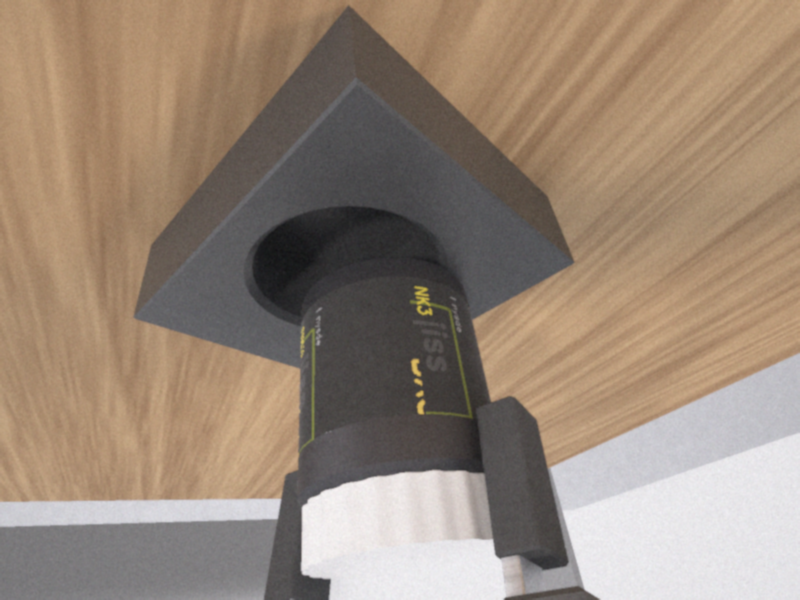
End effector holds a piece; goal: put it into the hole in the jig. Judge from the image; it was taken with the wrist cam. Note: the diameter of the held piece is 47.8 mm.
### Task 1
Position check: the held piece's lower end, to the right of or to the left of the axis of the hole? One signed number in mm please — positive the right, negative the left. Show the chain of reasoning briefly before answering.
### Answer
Leading end at (384, 306), hole at (348, 279)
Gap along the axis ≈ 1.7 mm
Pushed straight in, it lands at (384, 301)
Its miss has a component of 33.5 px to the right
Scale that way ≈ 3.53 px/mm
Offset = 33.5 / 3.53 = 9.5 mm
Answer: +9.5
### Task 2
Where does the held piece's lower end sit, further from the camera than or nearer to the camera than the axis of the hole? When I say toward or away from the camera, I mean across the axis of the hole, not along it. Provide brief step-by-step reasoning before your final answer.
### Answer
Leading end at (384, 306), hole at (348, 279)
Gap along the axis ≈ 1.7 mm
Pushed straight in, it lands at (384, 301)
Its miss has a component of 24.7 px further from the camera
Scale that way ≈ 2.06 px/mm
Offset = 24.7 / 2.06 = 12.0 mm
Answer: Further
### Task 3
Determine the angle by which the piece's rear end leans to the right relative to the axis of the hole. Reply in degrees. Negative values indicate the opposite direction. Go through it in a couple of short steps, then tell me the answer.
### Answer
Leading end at (384, 306)
50 mm back along its center line: (402, 481)
If it were straight, that would be at (404, 482)
The difference has a component of 1.6 px to the left
At about 4.29 px/mm, that's 1.6 / 4.29 = 0.4 mm
Its rear end leans asin(0.4 / 50) = 0° that way
Answer: 0
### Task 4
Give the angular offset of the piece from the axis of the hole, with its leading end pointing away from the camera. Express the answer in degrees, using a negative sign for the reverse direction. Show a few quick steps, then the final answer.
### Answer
If it were straight, the piece would be seen about 56° from end-on
It's seen about 55° from end-on
Its rear end leans 56 - 55 = 1° nearer to the camera, so its leading end points further from the camera
Answer: +1
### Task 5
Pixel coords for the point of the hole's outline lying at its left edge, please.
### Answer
(254, 287)
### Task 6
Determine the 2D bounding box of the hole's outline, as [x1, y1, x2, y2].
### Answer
[252, 212, 440, 328]
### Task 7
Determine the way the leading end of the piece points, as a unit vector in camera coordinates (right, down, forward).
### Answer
[-0.10, -0.81, 0.58]
